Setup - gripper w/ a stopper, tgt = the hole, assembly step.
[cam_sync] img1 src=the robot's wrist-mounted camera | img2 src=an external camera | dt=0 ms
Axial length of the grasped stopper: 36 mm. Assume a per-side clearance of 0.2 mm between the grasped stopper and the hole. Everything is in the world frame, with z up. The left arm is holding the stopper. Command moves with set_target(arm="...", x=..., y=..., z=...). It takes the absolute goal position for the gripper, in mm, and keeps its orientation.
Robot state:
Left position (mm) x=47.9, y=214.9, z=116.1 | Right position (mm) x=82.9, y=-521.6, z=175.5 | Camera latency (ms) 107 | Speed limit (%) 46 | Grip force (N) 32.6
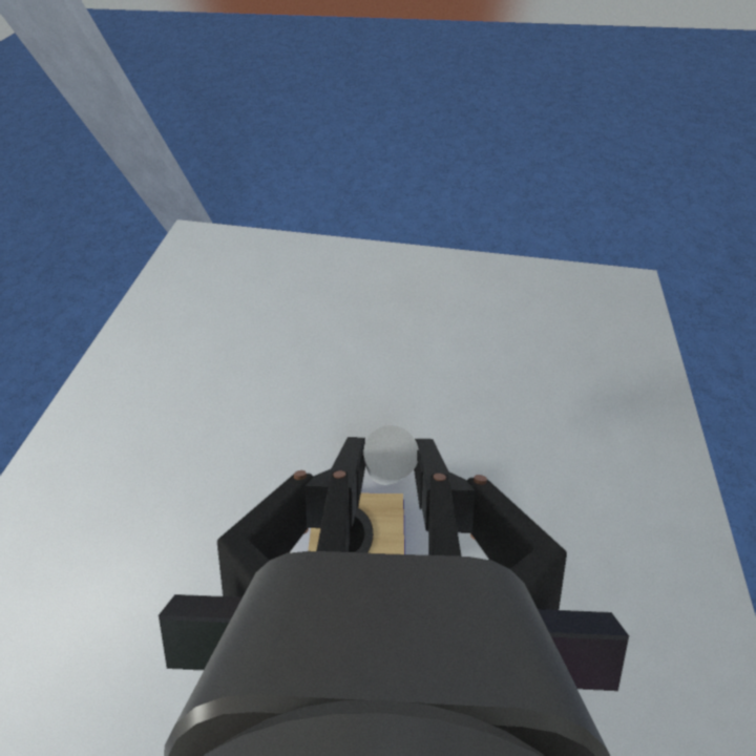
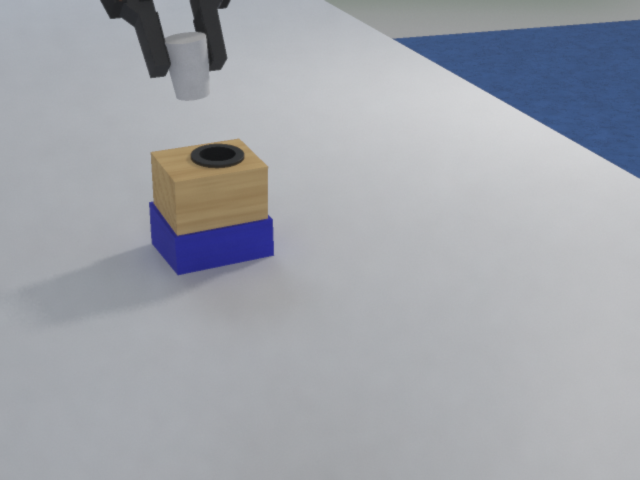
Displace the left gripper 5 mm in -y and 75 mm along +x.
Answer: set_target(arm="left", x=122.9, y=209.9, z=116.1)
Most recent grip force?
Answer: 32.6 N
